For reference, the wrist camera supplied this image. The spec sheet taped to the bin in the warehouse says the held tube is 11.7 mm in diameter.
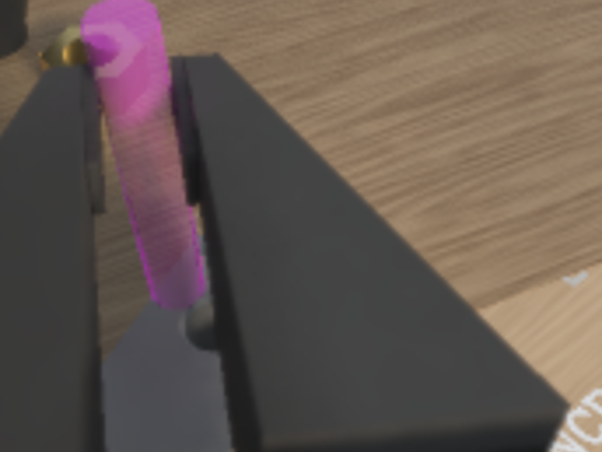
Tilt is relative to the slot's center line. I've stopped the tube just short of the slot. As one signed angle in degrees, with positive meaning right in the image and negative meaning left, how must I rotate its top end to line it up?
2°

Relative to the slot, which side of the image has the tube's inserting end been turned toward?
Right

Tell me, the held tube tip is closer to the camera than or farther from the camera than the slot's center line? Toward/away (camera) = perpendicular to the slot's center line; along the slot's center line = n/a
Farther

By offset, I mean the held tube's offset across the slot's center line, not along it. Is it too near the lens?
No

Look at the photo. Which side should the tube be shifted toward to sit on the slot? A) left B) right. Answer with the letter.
B

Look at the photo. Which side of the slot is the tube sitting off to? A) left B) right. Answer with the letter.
A

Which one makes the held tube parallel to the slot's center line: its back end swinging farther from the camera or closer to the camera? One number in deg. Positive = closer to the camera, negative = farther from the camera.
-9

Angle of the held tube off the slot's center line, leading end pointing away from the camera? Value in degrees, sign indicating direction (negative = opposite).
9

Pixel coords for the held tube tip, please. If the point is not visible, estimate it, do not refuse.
(177, 288)

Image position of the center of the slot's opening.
(214, 323)

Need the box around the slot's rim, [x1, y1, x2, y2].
[184, 300, 243, 348]

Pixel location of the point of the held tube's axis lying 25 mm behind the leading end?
(162, 219)

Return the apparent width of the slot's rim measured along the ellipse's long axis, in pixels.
59

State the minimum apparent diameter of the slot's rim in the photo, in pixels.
48

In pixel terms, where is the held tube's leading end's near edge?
(180, 309)

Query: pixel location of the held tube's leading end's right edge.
(202, 284)

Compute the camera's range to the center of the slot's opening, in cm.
19.9 cm

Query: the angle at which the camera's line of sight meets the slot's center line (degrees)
37

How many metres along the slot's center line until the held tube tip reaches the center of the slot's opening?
0.0071 m

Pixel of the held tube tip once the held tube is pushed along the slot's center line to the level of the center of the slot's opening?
(180, 309)
